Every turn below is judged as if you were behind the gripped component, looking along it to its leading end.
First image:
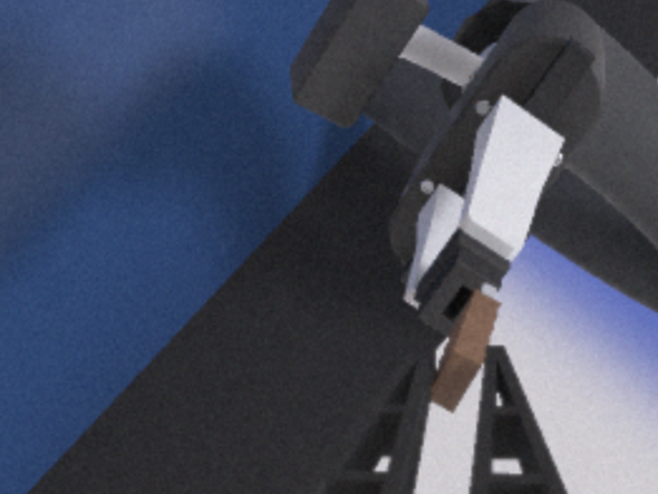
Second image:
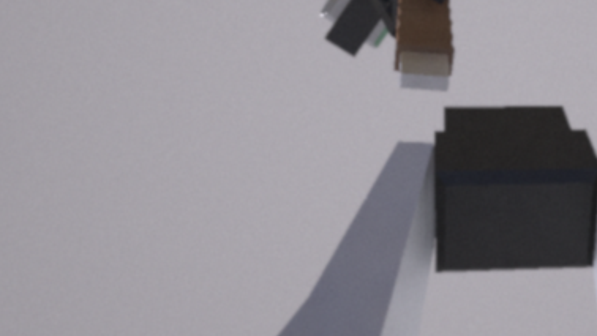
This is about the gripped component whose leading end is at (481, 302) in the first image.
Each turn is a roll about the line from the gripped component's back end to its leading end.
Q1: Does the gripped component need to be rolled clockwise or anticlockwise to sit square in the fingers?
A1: Anticlockwise

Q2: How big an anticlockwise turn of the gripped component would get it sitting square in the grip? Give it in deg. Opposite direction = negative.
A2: 29

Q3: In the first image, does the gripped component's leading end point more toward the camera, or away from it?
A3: Away
